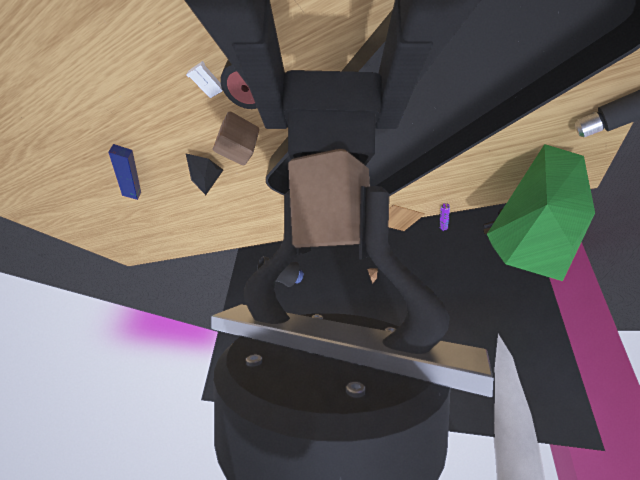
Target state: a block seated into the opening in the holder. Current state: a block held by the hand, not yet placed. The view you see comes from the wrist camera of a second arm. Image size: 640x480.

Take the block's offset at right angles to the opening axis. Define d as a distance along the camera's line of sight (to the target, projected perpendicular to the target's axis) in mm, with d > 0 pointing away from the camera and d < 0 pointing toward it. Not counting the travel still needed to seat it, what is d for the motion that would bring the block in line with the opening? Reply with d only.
6.2
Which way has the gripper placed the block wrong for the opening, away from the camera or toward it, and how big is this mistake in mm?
Toward the camera, 6.2 mm.
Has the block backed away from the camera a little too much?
No
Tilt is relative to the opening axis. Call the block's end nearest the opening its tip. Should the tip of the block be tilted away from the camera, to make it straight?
No
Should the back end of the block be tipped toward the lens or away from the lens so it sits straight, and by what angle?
Away from the lens, 4°
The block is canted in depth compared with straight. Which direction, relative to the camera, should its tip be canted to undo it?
Toward the camera
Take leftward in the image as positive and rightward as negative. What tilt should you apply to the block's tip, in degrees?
-4°
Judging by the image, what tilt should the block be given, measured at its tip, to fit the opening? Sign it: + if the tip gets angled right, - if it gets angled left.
4°
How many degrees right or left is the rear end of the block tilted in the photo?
4° right.
